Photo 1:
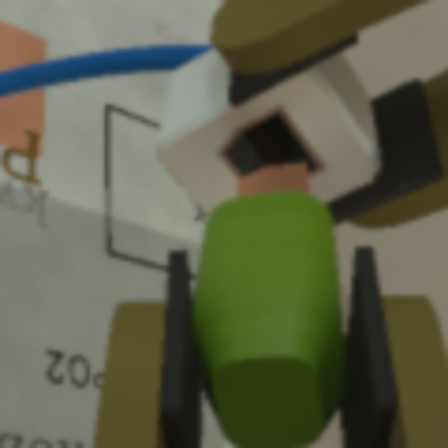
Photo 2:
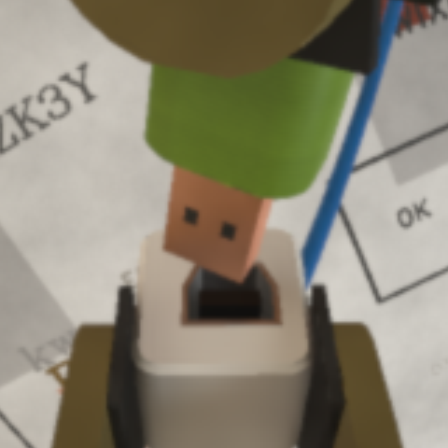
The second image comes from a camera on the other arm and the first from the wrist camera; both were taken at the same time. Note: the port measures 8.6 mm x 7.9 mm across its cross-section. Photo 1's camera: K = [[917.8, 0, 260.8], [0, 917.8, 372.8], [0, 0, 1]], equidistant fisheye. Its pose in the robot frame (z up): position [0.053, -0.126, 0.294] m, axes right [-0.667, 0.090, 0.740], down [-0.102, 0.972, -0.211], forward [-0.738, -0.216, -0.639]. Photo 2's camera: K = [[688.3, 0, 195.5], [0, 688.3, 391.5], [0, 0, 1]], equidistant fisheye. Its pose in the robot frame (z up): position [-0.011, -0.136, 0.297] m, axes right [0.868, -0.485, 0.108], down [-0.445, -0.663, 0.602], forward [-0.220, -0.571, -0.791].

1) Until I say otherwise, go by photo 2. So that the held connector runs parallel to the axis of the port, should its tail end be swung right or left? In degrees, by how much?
8° left
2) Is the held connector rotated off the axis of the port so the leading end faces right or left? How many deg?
8° left
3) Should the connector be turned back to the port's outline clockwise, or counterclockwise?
counterclockwise
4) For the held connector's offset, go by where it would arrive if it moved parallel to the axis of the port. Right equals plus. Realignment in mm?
1 mm
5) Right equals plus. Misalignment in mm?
-1 mm
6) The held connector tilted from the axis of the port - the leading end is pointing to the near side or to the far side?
Far side
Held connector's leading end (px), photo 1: (276, 199)
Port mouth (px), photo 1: (268, 155)
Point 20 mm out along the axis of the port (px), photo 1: (269, 274)
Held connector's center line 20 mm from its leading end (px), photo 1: (272, 305)
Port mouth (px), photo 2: (230, 292)
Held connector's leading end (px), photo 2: (216, 244)
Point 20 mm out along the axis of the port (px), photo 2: (234, 123)
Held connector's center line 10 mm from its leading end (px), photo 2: (233, 163)
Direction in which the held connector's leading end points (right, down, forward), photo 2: [-0.13, 0.54, 0.83]
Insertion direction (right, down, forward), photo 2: [0.02, 0.59, 0.80]
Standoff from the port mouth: 6 mm
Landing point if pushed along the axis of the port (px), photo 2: (216, 292)
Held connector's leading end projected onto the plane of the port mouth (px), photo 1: (275, 165)
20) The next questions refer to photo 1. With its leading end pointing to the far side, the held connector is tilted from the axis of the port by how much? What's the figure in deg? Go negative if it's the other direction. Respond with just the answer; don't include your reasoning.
+9
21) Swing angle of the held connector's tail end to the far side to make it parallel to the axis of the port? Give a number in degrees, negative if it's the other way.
+9
